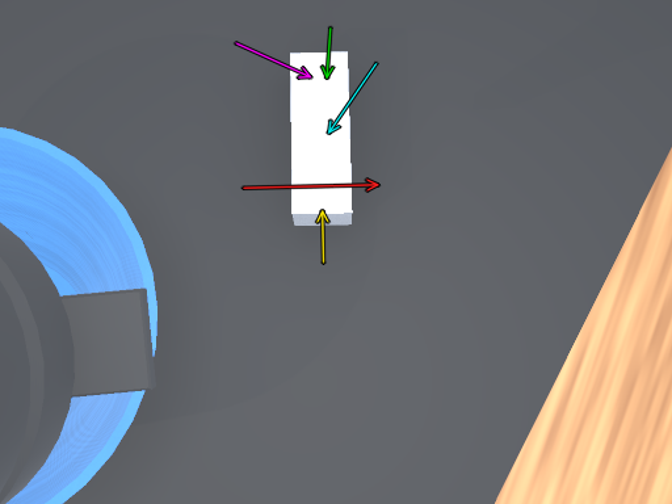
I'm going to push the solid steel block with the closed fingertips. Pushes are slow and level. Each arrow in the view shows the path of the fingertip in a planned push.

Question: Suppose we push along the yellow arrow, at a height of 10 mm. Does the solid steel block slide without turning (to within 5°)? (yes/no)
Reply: yes
